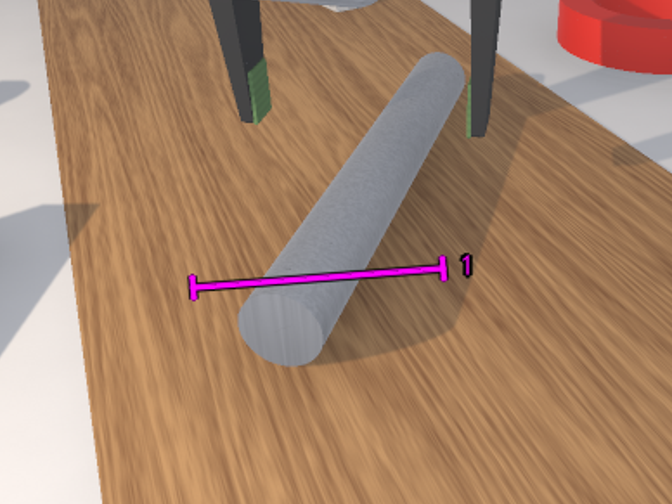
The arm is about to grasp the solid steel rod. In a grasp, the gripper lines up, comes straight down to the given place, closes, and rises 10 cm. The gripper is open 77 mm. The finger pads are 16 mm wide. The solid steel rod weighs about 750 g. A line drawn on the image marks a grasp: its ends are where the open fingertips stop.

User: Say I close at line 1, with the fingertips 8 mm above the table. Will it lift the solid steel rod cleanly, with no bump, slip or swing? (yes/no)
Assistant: no
